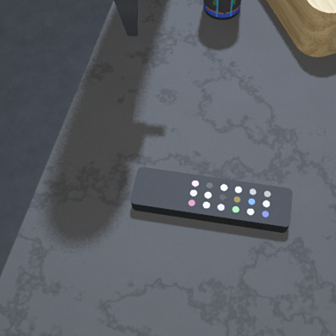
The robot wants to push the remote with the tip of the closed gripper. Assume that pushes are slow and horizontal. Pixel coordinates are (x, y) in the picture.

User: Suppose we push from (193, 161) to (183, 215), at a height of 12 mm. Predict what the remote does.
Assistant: It slides, and turns counterclockwise by about 30° (seen from above).

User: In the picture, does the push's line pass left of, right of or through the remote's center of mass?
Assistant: Left of it

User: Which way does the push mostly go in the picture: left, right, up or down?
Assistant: down
